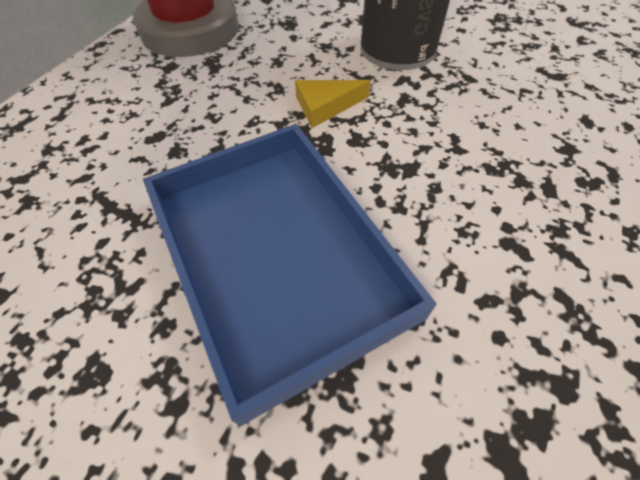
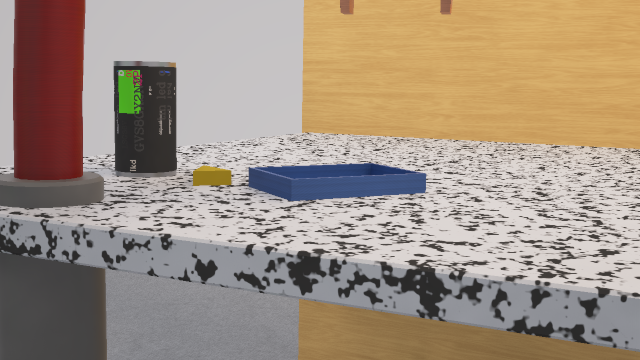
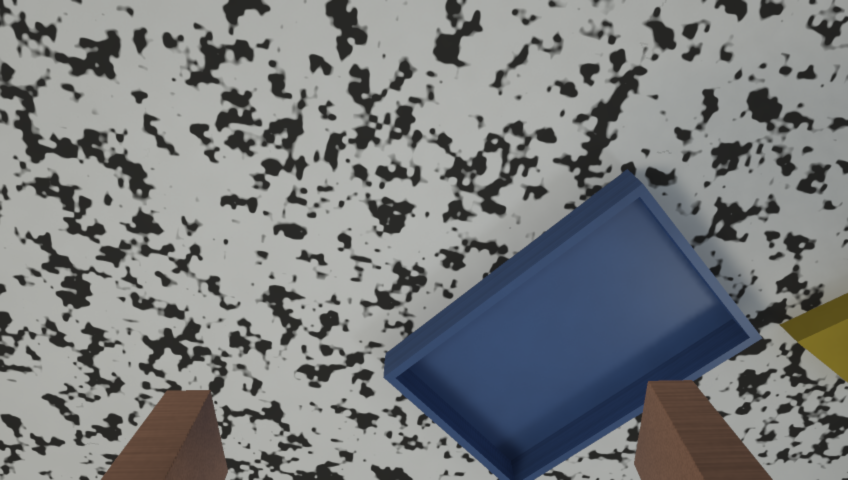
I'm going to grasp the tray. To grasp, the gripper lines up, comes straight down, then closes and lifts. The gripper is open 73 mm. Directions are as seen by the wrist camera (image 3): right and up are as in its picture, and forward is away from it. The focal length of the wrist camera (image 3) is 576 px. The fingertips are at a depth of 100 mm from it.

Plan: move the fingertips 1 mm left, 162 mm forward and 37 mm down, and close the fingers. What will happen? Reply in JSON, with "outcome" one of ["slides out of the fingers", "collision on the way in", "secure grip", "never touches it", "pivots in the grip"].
{"outcome": "never touches it"}

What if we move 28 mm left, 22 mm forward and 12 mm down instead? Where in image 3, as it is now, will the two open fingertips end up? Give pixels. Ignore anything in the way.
(123, 456) and (467, 449)

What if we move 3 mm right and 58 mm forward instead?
(307, 361) and (572, 356)

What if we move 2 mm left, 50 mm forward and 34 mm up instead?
(280, 239) and (560, 233)
